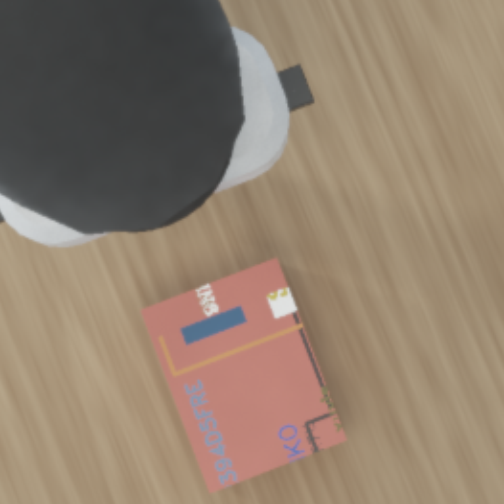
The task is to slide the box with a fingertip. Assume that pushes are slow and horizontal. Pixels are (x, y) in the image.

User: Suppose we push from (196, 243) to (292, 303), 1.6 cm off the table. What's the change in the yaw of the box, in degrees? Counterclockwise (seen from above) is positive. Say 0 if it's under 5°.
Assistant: -28

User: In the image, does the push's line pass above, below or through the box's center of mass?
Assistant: Above it

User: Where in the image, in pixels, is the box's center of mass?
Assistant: (245, 373)

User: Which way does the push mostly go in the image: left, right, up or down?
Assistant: right
